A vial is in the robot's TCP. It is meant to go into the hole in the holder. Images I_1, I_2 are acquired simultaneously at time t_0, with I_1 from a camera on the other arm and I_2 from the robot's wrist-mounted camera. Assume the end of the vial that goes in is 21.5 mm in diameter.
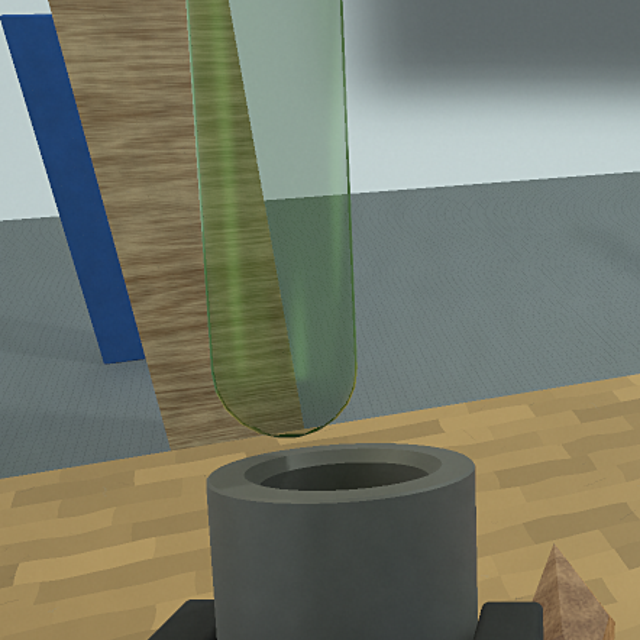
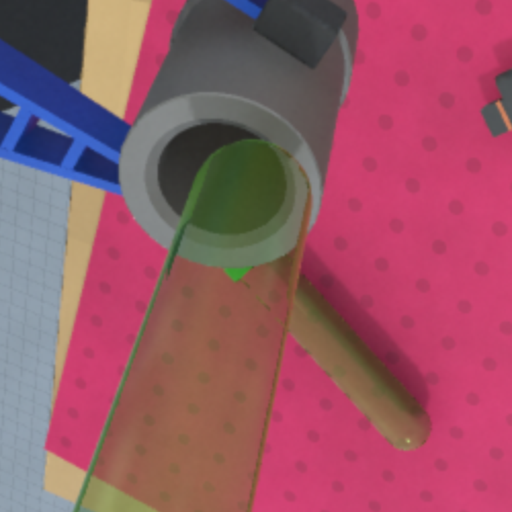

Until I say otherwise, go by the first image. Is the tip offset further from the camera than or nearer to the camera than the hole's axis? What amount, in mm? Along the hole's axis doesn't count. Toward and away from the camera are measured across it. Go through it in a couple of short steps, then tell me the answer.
The first image: tip at [289, 435], hole at [346, 467]
The second image: tip at [260, 170], hole at [220, 185]
Let g be the gap along the axis, d the offset away from the first image's camera, and s the offset to the right in the first image
s ≈ -8.1 mm
In the first image it looks 5.5 mm out along the axis: 0.98 g + 0.21 d + 0.01 s = 5.5
In the second image it looks 6.2 mm across the axis (right is positive): 0.99 d + 0.11 s = 6.2
Solving: g = 4.2 mm, d = 7.2 mm
Answer: 7.2 mm further
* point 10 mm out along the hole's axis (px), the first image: [343, 402]
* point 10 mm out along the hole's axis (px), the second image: [211, 213]
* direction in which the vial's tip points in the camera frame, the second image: [0.02, -0.58, 0.81]
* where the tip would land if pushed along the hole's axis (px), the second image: [264, 159]
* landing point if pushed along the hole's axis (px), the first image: [291, 461]
